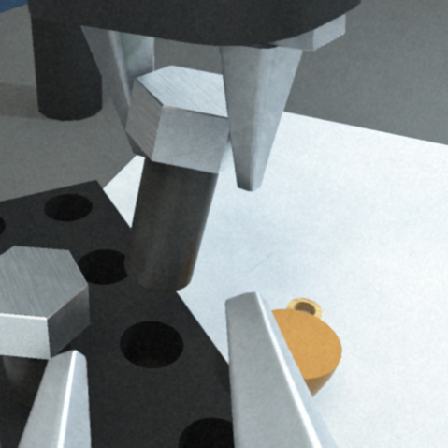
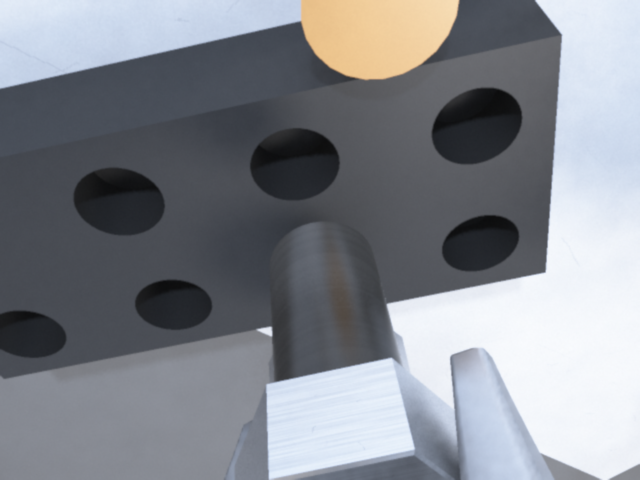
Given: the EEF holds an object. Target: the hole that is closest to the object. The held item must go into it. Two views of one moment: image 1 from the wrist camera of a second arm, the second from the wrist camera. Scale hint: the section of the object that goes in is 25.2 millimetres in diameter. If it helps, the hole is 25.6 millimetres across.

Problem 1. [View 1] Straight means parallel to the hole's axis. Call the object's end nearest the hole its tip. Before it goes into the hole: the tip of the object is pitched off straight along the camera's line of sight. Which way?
Toward the lens
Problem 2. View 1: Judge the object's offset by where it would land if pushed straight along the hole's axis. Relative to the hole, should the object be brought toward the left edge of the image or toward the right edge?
It should be brought toward the left edge.
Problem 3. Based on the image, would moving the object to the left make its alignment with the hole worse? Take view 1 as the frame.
No
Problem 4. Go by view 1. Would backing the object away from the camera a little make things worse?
No
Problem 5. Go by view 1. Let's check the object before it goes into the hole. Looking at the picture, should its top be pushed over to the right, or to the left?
Left
